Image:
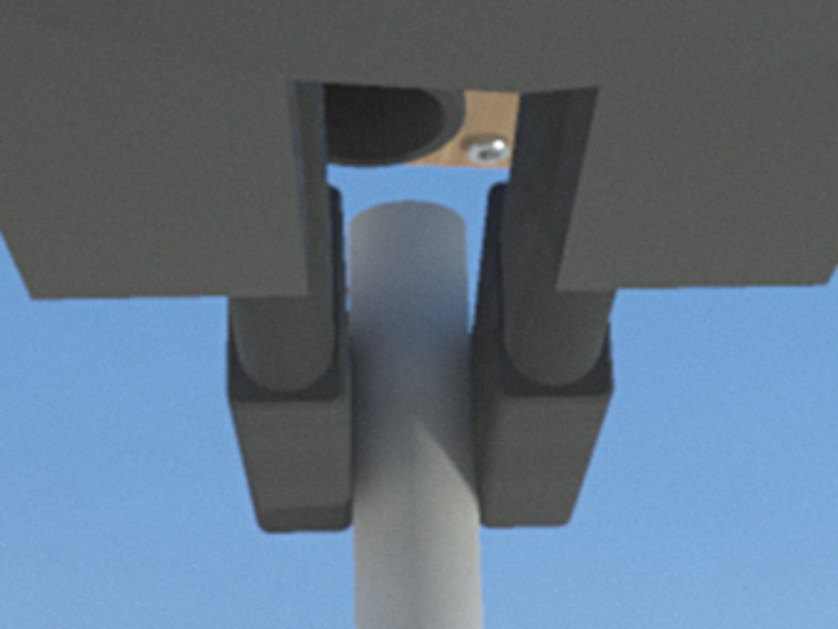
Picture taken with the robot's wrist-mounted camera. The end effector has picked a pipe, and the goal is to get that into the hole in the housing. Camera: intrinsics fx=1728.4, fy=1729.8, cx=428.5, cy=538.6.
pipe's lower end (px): x=406, y=228
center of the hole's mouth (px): x=366, y=120
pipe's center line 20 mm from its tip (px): x=412, y=408
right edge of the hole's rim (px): x=446, y=119
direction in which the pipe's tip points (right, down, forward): [-0.03, -0.96, 0.29]
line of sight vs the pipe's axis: 63°
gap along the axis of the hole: 8 mm
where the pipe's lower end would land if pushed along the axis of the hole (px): x=404, y=161
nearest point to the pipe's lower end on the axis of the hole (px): x=368, y=190
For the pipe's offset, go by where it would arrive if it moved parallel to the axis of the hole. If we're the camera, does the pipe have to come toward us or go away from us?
toward us
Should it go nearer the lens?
Yes
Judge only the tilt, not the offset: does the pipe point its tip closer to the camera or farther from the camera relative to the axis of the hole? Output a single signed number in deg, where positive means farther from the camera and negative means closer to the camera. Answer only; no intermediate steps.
0
